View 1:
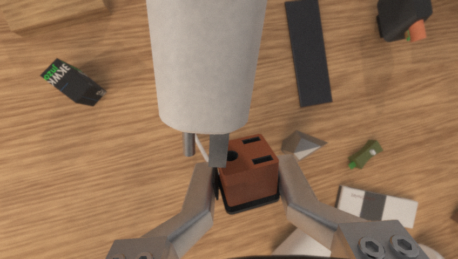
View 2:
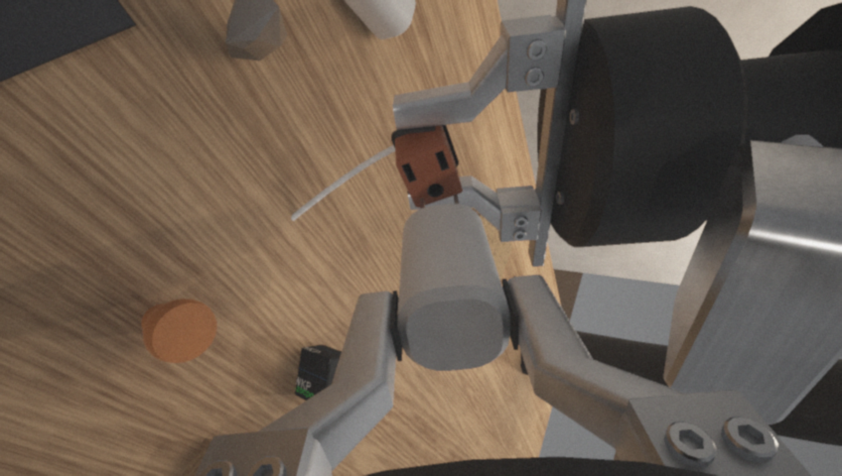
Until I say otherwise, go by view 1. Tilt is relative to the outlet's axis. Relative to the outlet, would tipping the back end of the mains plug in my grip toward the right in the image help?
No
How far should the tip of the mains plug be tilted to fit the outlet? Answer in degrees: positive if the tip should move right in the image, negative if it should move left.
+11°
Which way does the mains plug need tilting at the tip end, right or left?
Right
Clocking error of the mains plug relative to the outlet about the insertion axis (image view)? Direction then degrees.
CW 13 deg
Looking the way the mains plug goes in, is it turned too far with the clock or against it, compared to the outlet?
With it
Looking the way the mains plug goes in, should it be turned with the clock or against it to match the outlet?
Against it
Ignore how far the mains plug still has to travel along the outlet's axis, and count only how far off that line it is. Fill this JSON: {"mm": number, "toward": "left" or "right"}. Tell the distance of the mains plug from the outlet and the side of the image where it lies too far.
{"mm": 16, "toward": "left"}
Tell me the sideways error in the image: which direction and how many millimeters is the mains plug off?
Left, 16 mm
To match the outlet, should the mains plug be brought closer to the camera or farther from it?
Farther
